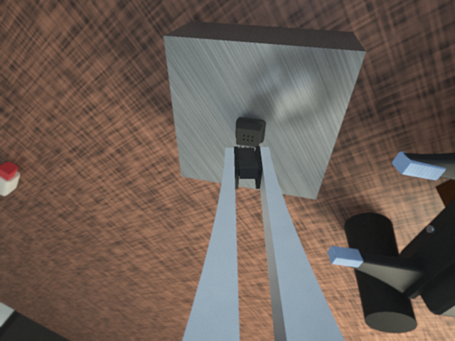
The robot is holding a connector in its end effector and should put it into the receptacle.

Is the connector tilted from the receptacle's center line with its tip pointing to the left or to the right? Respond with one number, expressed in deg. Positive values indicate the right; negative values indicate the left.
-10
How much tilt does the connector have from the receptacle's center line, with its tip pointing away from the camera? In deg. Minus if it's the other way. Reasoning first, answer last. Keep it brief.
Tip at (245, 147)
20 mm back along its center line: (247, 163)
If it were straight, that would be at (237, 169)
The difference has a component of 7.4 px nearer to the camera
At about 1.58 px/mm, that's 7.4 / 1.58 = 4.7 mm
Its rear end leans asin(4.7 / 20) = 14° that way, so its tip points further from the camera
Answer: +14
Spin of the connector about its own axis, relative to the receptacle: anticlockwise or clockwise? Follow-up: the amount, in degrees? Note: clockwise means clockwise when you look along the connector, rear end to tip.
3° anticlockwise
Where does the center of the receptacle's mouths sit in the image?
(247, 138)
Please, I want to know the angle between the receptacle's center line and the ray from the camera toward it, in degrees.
33
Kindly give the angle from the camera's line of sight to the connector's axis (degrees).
23
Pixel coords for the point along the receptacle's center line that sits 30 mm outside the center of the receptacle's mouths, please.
(237, 170)
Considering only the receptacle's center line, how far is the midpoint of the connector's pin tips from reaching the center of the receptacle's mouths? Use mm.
8.1 mm
